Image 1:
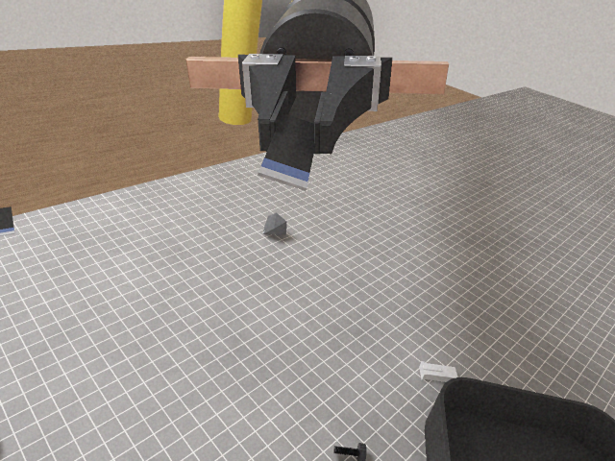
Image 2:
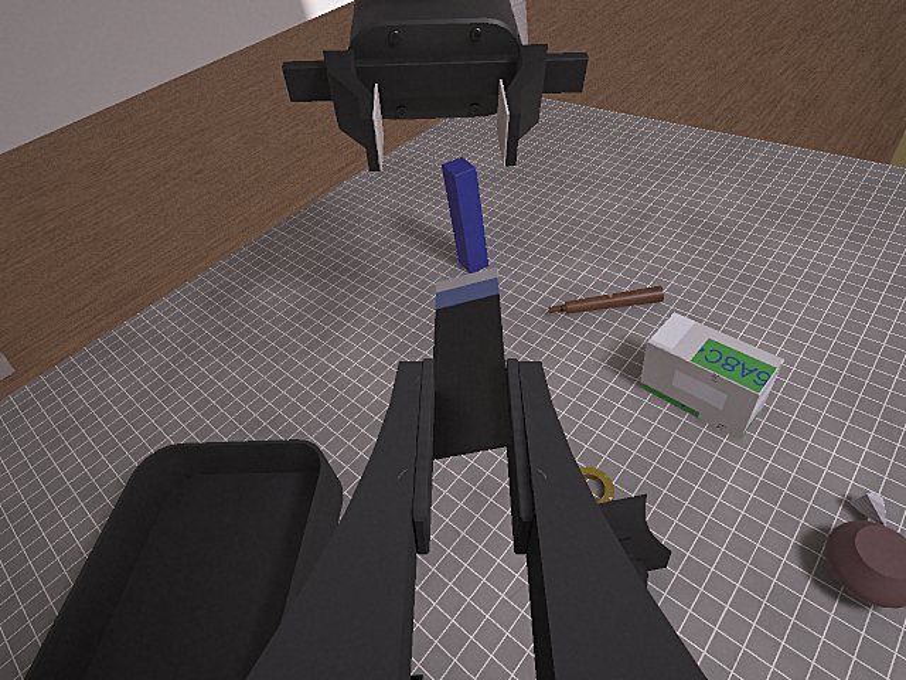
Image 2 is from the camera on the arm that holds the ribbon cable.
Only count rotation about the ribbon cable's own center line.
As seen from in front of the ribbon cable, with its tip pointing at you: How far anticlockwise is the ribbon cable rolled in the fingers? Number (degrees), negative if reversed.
-18

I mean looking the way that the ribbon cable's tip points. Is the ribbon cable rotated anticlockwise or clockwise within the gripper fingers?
Anticlockwise

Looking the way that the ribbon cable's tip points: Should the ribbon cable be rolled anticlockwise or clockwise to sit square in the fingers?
Clockwise
